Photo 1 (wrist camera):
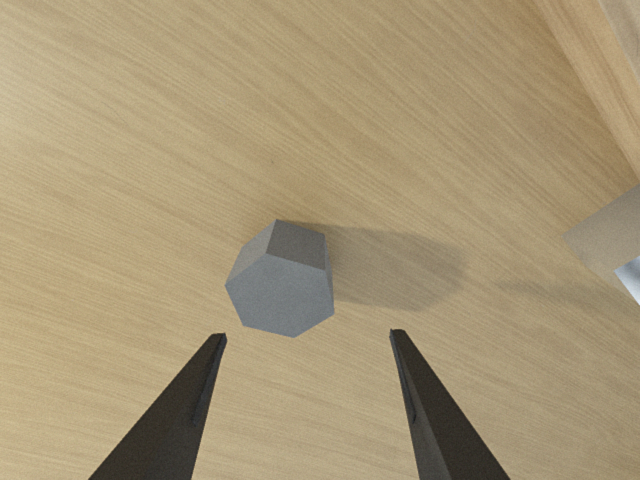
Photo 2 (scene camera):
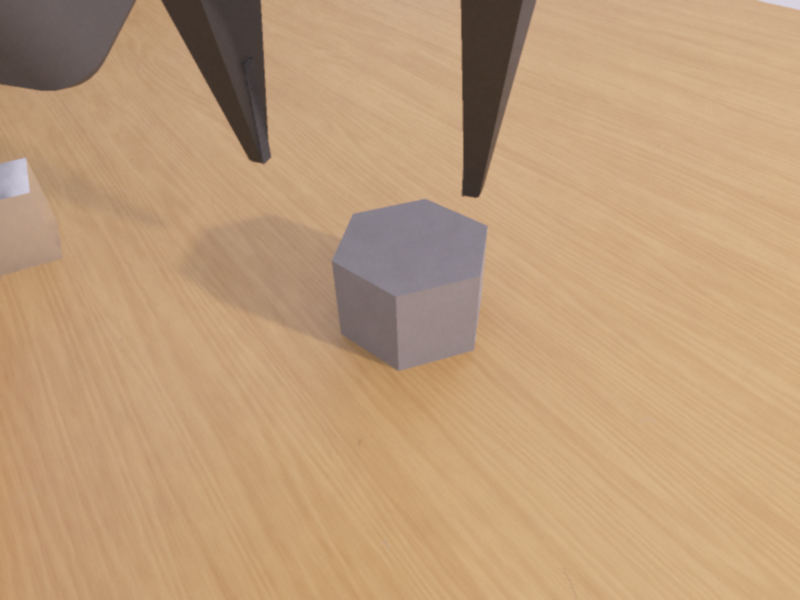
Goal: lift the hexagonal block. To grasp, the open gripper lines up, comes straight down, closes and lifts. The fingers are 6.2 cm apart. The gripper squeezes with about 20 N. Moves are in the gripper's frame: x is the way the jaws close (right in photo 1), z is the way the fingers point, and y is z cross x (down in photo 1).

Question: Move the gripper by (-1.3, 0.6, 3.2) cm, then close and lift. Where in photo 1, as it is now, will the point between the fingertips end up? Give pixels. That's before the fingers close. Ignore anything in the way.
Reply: (284, 290)

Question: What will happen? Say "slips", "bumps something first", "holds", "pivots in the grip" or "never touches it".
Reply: holds

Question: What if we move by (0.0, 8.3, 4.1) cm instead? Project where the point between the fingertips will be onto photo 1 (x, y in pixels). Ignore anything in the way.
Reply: (317, 369)

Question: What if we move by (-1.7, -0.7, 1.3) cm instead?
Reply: (266, 298)

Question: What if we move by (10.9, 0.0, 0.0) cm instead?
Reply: (601, 328)

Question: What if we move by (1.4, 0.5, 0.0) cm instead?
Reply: (343, 343)

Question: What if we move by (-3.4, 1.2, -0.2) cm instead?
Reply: (224, 360)

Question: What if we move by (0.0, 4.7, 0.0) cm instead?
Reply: (313, 403)

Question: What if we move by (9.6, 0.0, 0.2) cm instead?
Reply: (559, 324)

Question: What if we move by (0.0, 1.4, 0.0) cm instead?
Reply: (309, 357)
